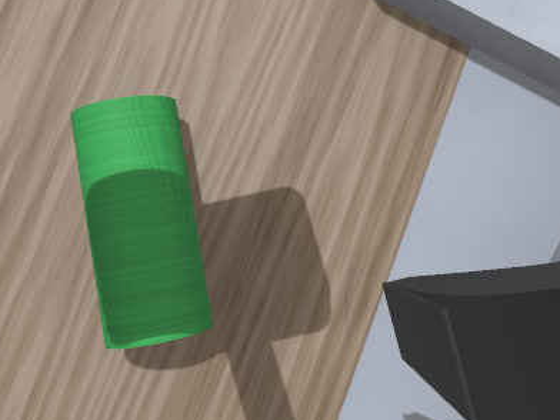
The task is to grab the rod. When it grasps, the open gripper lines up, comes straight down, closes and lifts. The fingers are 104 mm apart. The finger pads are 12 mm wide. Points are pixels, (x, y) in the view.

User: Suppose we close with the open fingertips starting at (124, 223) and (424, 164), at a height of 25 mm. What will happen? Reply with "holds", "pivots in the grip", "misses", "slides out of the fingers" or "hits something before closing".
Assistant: hits something before closing
